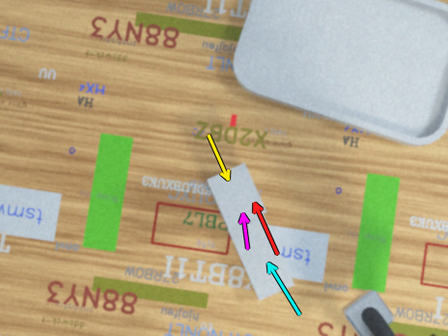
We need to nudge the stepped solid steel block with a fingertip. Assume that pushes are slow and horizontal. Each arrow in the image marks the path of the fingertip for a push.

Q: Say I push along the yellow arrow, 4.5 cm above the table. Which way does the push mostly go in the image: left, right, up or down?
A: down

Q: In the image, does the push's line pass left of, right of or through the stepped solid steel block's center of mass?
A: Through it

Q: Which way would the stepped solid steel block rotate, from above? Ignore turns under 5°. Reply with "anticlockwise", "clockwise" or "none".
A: none
